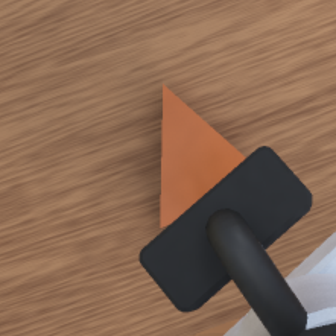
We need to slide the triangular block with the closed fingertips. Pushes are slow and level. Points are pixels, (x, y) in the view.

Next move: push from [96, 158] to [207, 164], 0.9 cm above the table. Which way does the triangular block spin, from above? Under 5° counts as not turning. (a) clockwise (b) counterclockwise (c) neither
c
